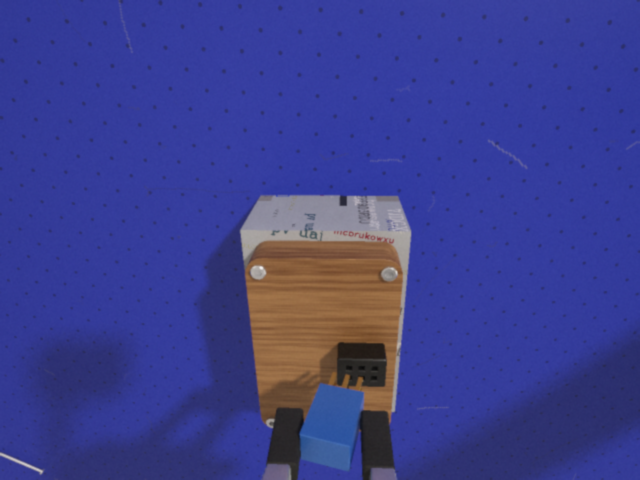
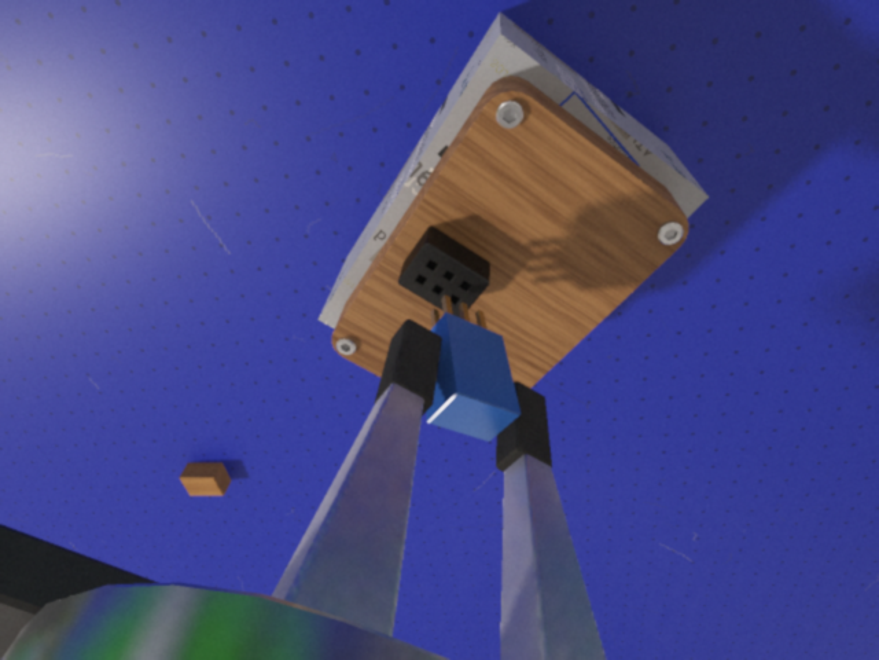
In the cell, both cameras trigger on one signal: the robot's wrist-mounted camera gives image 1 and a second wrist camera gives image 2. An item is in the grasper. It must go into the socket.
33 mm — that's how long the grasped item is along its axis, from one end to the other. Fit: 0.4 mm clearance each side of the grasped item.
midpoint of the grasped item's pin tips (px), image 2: (457, 311)
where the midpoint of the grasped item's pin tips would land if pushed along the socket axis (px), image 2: (458, 299)
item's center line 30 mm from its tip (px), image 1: (326, 445)

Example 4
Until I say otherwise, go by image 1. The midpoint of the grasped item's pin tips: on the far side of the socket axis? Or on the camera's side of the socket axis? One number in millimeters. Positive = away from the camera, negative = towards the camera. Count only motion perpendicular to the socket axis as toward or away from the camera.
-1.8

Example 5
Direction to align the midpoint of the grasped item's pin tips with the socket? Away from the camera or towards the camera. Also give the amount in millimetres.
away, 1.8 mm
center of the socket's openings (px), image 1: (361, 373)
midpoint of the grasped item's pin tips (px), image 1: (347, 381)

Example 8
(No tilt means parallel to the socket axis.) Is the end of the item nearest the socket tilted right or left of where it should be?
right

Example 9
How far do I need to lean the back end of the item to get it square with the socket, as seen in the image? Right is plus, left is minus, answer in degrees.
13°
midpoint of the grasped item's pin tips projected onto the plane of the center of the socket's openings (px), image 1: (347, 370)
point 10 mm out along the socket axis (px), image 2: (439, 305)
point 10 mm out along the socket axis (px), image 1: (362, 392)
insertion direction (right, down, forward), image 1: [0.05, -0.43, 0.90]
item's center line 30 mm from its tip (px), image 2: (472, 408)

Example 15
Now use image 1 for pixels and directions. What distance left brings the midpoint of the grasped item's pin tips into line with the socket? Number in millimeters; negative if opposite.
-5.6

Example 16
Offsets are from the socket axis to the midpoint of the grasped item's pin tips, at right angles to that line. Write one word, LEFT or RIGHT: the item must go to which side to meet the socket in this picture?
RIGHT

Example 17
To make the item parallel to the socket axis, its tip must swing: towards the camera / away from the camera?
towards

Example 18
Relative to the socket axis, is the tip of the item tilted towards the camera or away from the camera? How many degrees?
away, 3°
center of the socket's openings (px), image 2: (443, 283)
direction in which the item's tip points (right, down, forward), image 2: [-0.09, -0.71, 0.70]
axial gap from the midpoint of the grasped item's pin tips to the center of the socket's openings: 6.0 mm

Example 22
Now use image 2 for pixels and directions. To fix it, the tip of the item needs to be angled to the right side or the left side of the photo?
It needs to be angled to the right side.

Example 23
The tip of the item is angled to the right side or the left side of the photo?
It is angled to the left side.

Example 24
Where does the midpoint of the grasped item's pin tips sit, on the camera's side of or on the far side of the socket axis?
far side

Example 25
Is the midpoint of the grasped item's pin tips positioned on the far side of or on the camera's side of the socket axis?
far side
